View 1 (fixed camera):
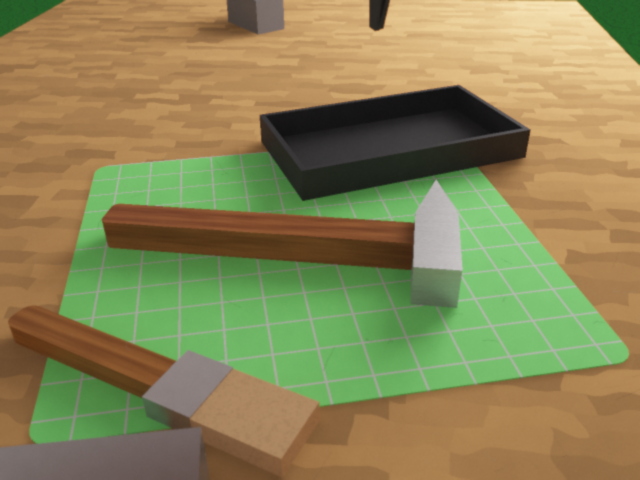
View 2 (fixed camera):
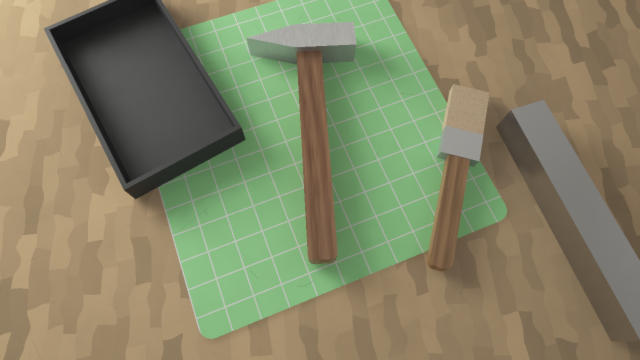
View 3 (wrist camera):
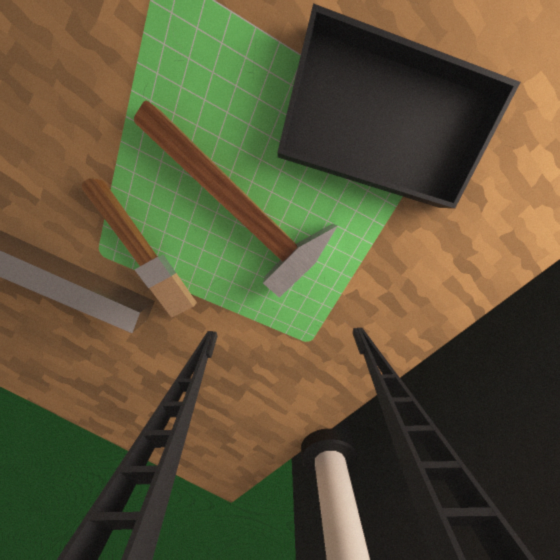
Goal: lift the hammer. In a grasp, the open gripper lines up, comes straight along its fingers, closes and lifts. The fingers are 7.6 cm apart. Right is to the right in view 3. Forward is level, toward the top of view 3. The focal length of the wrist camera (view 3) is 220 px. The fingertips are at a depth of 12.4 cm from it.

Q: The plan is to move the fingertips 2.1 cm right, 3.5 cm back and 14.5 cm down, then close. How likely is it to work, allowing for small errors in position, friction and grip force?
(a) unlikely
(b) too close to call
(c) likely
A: a

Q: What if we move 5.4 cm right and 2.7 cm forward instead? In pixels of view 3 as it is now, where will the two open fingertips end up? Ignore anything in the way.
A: (315, 289) and (462, 285)

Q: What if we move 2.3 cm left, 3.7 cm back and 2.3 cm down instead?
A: (198, 360) and (304, 357)

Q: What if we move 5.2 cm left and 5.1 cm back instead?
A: (144, 401) and (262, 399)

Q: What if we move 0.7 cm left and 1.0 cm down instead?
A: (210, 323) and (335, 320)
